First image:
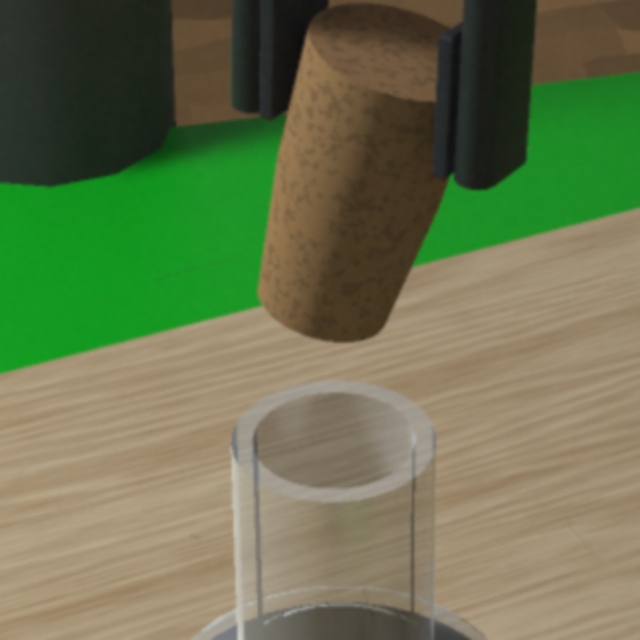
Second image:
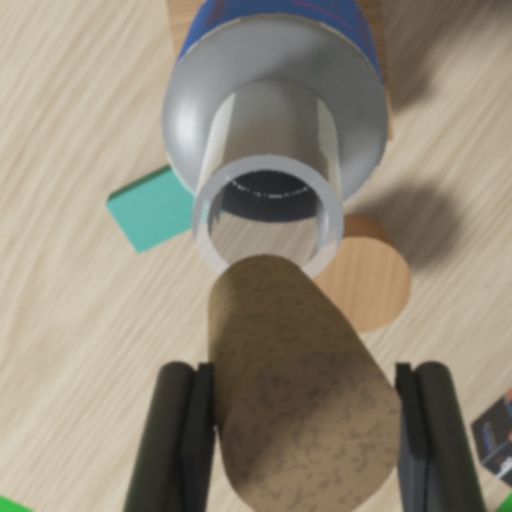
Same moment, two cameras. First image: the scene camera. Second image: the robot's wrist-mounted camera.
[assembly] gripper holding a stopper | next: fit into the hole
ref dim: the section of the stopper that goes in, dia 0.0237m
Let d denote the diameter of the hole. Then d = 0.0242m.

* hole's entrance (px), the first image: (334, 439)
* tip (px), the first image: (322, 303)
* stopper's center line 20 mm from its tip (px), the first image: (356, 189)
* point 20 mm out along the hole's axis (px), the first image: (332, 329)
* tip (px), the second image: (261, 305)
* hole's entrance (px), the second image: (267, 224)
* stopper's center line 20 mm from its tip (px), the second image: (282, 358)
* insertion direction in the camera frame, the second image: [0.00, -0.33, 0.94]
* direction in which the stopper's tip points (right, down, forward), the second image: [-0.21, -0.19, 0.96]
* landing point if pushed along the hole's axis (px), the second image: (266, 234)
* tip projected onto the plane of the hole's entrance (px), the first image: (324, 446)

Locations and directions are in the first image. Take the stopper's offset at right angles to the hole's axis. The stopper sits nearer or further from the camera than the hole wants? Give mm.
Nearer, 1.8 mm.

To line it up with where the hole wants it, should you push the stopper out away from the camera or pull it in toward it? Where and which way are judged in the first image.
Push out

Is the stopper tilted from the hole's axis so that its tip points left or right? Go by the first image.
left
